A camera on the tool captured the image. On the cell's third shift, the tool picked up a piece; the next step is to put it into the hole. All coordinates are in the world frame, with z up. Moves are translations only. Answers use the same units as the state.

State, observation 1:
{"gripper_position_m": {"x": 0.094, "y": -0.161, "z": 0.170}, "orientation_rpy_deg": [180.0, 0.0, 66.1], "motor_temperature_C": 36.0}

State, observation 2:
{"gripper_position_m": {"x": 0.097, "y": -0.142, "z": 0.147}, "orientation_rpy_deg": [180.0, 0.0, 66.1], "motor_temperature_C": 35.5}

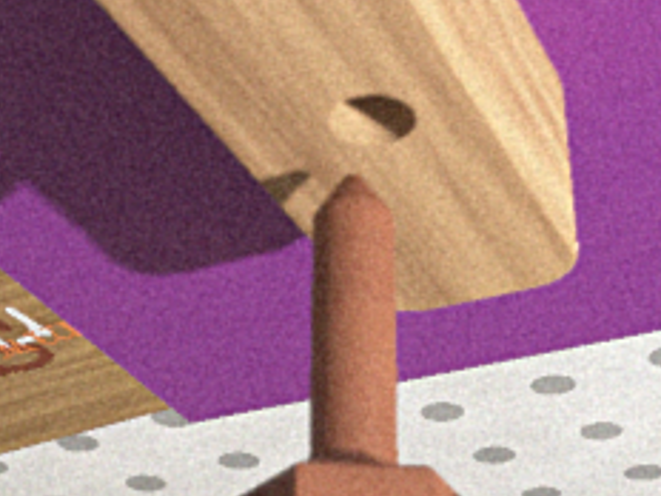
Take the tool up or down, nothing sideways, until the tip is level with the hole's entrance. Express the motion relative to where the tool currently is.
{"x": 0.000, "y": 0.000, "z": -0.003}

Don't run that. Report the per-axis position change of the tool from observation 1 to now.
{"x": 0.003, "y": 0.019, "z": -0.023}

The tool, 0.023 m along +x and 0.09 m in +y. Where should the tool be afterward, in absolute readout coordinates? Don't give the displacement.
{"x": 0.120, "y": -0.052, "z": 0.147}
